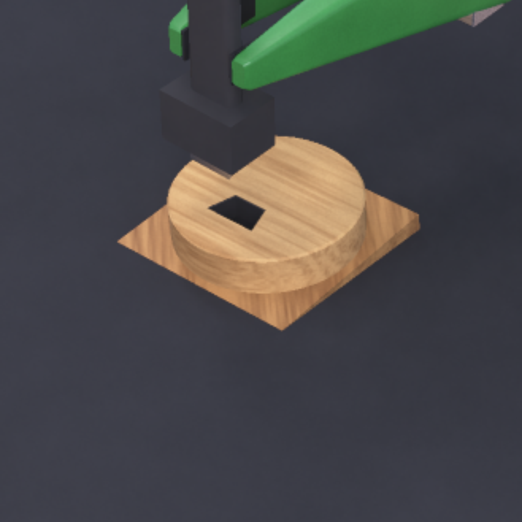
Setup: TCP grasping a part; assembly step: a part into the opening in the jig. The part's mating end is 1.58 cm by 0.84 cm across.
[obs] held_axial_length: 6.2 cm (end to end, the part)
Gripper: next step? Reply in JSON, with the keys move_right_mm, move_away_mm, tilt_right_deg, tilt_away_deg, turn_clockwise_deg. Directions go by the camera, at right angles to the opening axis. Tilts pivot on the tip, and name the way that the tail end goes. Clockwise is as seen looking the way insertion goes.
{"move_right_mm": 4.9, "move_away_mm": -2.5, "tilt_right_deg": -3, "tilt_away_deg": 0, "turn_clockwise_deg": 0}
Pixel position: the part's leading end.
[219, 163]
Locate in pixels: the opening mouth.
[239, 210]
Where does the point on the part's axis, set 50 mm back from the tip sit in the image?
[214, 21]
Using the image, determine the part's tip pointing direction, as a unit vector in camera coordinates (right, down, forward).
[-0.03, 0.68, 0.73]
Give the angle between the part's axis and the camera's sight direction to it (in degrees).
52 deg
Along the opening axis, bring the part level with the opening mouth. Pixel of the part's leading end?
[223, 207]
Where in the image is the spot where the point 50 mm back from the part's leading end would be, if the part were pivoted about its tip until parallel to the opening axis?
[206, 21]
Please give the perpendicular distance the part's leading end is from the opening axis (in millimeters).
5.5 mm
